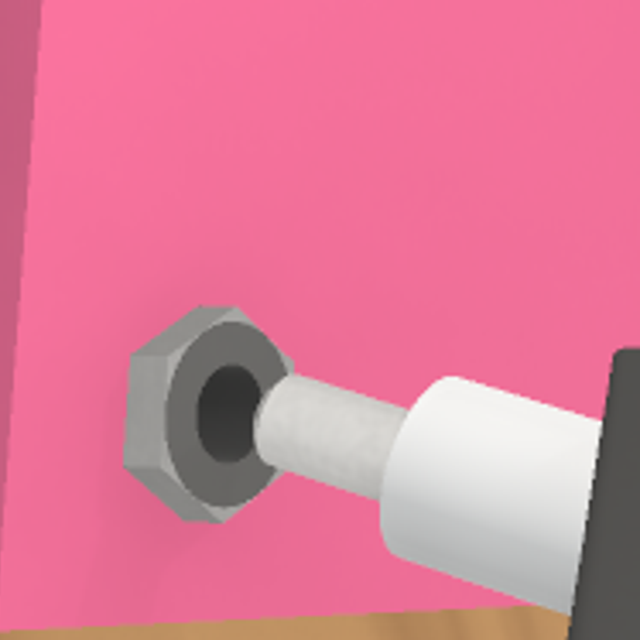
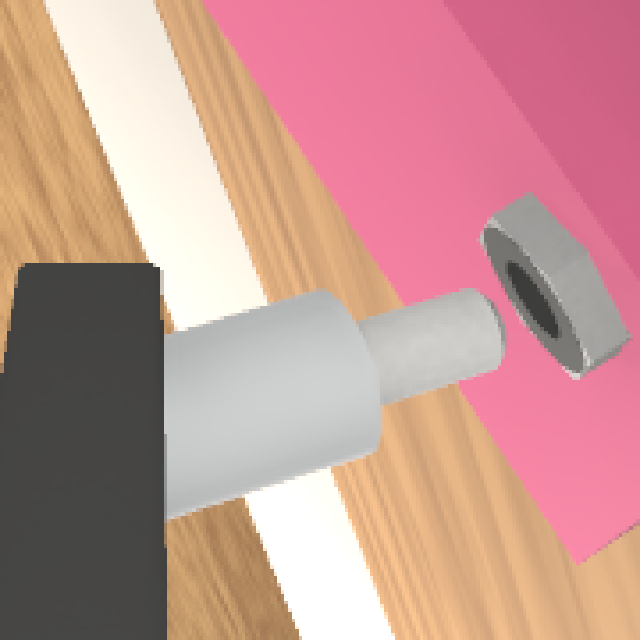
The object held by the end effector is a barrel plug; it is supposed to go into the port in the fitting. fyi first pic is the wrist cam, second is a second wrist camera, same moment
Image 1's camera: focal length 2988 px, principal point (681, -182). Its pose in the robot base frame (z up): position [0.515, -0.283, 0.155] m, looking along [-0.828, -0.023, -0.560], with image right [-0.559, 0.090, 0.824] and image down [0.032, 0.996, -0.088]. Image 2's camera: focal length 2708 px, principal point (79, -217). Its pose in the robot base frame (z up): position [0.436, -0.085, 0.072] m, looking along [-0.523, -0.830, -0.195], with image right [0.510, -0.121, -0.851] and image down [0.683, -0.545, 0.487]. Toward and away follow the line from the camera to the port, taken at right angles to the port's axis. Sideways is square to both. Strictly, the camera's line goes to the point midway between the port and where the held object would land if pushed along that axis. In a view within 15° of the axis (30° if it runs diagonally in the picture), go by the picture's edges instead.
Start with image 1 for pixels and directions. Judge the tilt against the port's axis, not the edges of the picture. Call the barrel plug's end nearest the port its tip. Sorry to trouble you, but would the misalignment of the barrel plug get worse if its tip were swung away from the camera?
No

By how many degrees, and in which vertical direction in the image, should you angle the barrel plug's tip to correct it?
14° down

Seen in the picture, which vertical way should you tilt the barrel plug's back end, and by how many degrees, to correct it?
Up, 14°
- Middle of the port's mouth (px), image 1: (229, 414)
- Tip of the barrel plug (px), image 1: (271, 415)
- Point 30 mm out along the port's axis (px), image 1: (634, 427)
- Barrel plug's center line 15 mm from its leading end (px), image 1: (488, 486)
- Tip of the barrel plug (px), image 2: (491, 325)
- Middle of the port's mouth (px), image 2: (533, 299)
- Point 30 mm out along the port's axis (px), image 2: (145, 547)
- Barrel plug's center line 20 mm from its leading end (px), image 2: (214, 411)
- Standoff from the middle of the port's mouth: 3.3 mm
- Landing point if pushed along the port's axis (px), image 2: (533, 298)
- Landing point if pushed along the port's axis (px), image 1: (230, 413)
